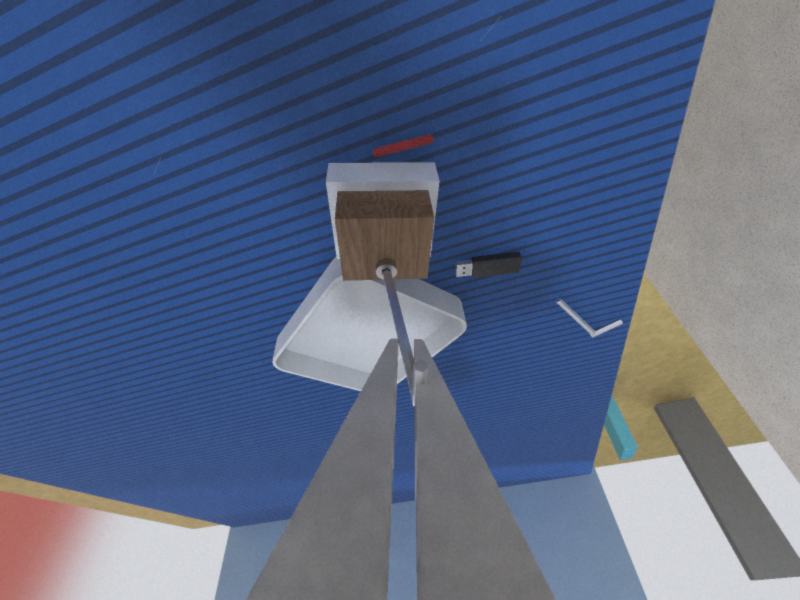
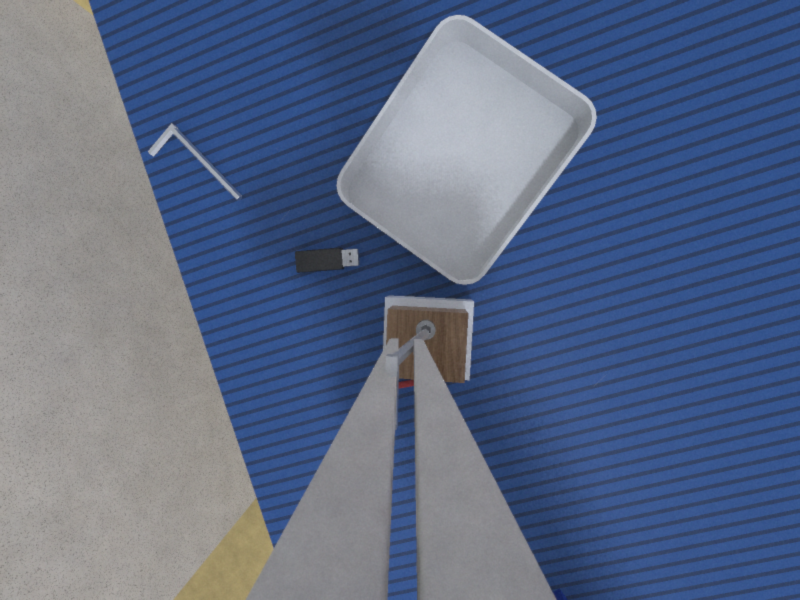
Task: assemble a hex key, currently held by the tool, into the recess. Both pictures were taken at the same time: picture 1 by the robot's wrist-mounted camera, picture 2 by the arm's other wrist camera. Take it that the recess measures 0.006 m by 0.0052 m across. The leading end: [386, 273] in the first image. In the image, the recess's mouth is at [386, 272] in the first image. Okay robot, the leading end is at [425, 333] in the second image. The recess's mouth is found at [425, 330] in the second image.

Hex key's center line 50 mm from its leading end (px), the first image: [405, 348]
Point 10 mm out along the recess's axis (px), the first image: [387, 285]
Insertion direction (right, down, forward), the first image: [-0.06, -0.75, 0.66]
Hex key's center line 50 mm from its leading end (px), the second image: [406, 349]
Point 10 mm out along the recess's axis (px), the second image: [425, 332]
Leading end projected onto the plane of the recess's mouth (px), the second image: [425, 332]
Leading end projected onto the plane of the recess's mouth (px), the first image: [386, 270]
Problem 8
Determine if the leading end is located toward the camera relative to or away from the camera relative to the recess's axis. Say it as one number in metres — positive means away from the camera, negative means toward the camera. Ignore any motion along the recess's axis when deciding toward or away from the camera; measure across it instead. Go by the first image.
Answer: -0.0014
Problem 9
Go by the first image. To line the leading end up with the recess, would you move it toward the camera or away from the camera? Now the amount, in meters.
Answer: Away, 0.0014 m
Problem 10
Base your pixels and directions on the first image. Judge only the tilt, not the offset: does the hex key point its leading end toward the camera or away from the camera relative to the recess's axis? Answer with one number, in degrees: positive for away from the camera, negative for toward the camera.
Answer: 0
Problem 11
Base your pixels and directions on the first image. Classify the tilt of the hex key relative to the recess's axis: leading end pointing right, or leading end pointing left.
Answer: Left
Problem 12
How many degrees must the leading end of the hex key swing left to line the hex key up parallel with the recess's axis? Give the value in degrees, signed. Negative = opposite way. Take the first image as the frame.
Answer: -8
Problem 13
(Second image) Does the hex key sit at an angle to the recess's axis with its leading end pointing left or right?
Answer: Right
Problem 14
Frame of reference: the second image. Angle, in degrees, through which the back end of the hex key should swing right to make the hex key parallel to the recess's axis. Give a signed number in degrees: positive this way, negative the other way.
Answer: +8
